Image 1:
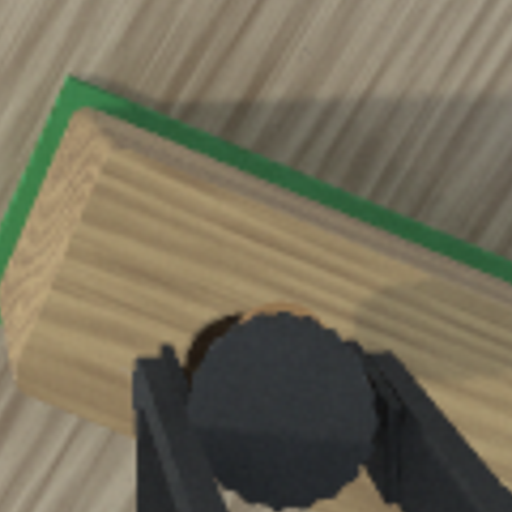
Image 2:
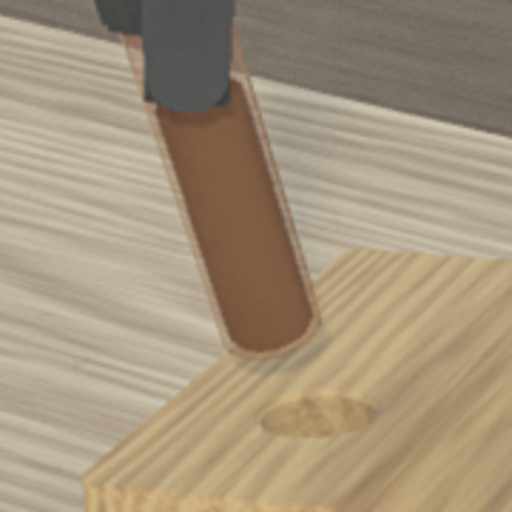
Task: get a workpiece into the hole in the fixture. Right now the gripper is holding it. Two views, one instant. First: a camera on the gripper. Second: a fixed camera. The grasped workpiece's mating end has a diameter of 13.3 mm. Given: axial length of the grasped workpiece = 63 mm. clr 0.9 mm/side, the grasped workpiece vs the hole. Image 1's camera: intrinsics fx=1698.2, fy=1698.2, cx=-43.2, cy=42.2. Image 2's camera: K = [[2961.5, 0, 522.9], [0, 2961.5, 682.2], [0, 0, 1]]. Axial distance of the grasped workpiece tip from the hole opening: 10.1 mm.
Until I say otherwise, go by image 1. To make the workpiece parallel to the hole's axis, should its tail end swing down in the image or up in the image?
Down

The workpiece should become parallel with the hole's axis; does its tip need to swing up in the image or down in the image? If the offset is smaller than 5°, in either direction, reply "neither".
Up

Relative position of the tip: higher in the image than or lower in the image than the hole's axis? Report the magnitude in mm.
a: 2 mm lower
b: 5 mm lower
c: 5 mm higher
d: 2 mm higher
c

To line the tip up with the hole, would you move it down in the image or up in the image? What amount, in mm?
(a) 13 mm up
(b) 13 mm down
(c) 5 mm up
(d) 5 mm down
d
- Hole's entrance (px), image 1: (242, 372)
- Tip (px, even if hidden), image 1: (282, 355)
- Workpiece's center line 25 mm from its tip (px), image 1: (281, 374)
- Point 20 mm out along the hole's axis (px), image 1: (274, 417)
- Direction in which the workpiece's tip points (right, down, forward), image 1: [0.19, 0.10, 0.98]
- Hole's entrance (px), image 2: (317, 412)
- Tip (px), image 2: (273, 333)
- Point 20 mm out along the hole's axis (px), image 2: (304, 266)
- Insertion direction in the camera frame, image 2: [0.05, 0.88, 0.46]
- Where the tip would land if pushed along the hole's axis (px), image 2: (280, 406)
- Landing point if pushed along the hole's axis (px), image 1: (265, 335)
